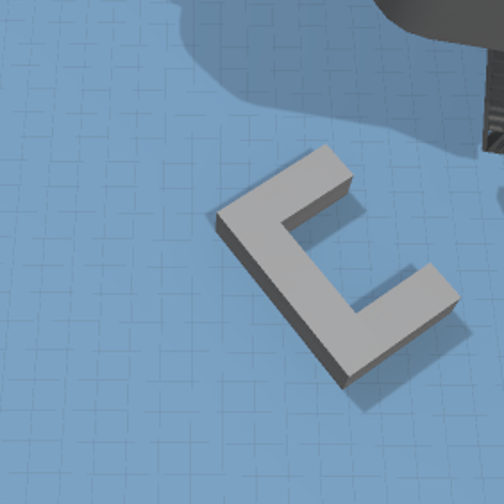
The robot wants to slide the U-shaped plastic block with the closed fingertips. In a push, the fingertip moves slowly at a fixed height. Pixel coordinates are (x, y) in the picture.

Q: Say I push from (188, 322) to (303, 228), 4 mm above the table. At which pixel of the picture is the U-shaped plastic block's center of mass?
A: (322, 270)

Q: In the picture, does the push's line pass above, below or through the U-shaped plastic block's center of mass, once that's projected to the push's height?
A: Above it

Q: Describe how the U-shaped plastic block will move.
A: It slides, and turns clockwise by about 30° (seen from above).
